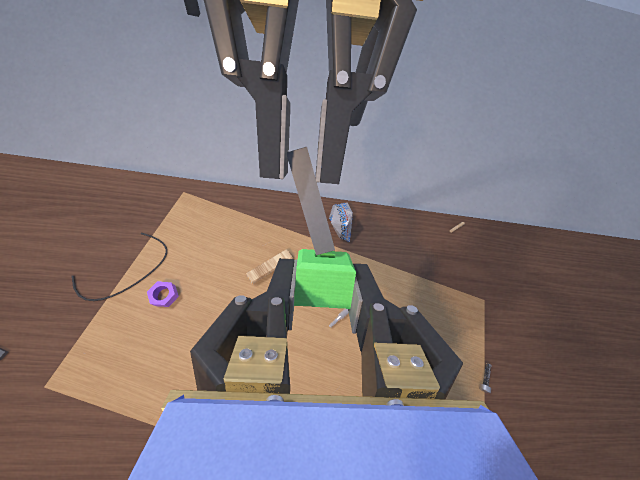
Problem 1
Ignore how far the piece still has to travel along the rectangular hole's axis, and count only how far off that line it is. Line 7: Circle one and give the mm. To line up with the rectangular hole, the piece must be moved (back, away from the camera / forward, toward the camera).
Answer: Back, away from the camera, 2 mm
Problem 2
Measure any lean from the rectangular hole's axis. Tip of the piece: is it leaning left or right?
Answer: Right.
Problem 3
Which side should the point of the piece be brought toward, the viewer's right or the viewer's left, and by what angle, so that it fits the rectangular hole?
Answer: The viewer's left, 21°
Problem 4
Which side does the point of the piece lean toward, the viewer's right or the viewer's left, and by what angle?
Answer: The viewer's right, 21°
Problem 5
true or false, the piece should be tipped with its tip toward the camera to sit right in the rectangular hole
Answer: false
